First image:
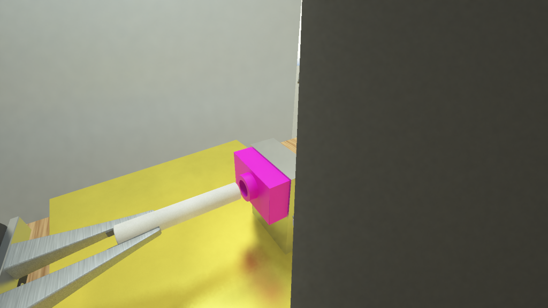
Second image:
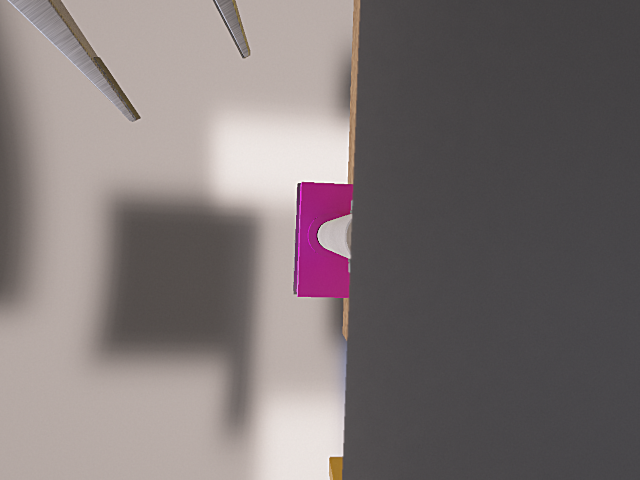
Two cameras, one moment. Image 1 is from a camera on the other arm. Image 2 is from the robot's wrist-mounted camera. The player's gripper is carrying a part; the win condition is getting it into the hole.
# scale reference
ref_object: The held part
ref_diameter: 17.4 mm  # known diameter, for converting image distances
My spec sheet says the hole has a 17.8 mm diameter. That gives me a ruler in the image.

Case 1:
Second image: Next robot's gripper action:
It's lined up and straight, so push it straight in.
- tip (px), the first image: (237, 190)
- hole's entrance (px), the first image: (243, 188)
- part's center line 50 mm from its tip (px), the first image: (185, 210)
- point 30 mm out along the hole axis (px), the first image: (214, 199)
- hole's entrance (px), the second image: (330, 235)
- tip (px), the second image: (332, 235)
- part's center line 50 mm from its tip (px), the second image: (345, 236)
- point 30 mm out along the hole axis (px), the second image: (337, 235)
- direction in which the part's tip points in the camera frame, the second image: [-0.09, -0.02, 1.00]
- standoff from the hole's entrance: 0.0068 m
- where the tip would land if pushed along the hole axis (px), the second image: (330, 235)
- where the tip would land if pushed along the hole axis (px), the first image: (243, 188)
